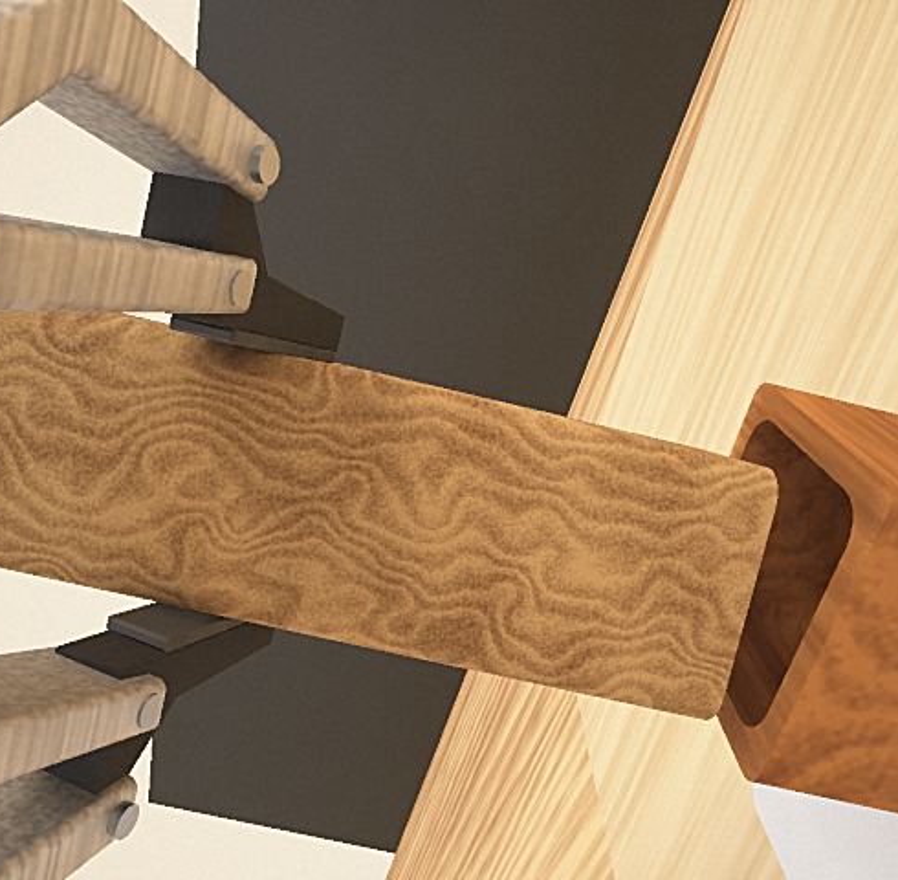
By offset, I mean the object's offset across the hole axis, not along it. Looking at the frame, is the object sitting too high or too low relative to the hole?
Too low

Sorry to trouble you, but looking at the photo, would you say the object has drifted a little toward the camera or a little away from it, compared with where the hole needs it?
away

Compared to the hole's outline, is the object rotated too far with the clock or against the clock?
against

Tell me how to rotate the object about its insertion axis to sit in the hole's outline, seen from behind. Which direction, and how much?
Clockwise, 16 degrees
